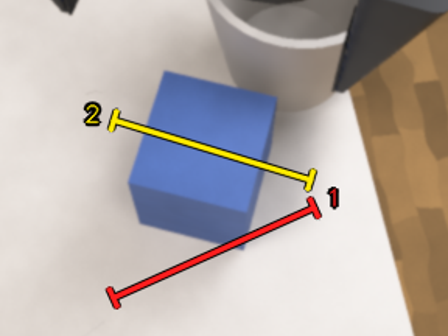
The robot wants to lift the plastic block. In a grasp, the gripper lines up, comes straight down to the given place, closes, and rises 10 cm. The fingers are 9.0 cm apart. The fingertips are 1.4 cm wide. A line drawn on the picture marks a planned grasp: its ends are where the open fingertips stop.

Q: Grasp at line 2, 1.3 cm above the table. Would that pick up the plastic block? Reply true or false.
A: true
